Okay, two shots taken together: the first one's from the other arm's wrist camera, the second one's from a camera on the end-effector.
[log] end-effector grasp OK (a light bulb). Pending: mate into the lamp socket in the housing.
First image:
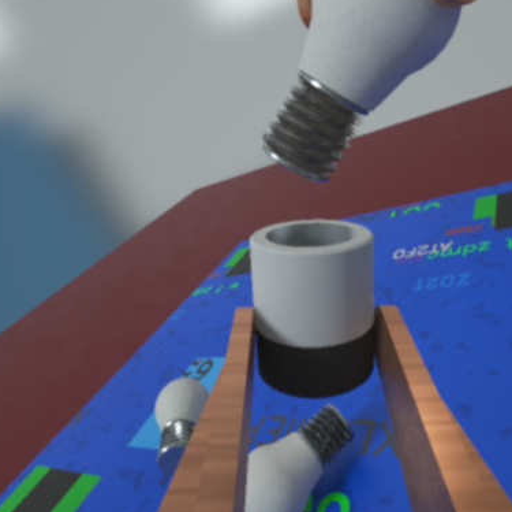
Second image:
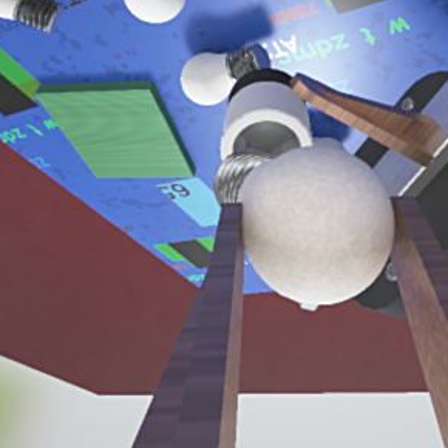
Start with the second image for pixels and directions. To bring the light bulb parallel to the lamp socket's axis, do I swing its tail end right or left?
left
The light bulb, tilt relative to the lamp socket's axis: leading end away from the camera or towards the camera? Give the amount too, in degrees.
23° away
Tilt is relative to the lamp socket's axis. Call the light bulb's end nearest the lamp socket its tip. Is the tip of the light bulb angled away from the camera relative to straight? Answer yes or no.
yes
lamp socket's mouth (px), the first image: (311, 233)
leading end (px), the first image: (293, 162)
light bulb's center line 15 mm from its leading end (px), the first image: (338, 84)
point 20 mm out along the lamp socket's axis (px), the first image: (307, 113)
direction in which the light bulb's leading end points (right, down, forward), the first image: [-0.50, 0.82, 0.28]
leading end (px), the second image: (244, 182)
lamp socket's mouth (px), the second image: (267, 151)
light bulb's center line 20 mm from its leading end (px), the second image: (290, 207)
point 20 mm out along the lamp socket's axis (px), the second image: (266, 208)
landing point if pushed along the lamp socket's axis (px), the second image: (246, 150)
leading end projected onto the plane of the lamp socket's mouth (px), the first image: (296, 228)
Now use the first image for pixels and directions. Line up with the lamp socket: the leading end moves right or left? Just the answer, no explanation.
right
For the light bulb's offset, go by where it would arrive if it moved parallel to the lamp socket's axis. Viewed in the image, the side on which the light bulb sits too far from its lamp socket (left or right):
Left
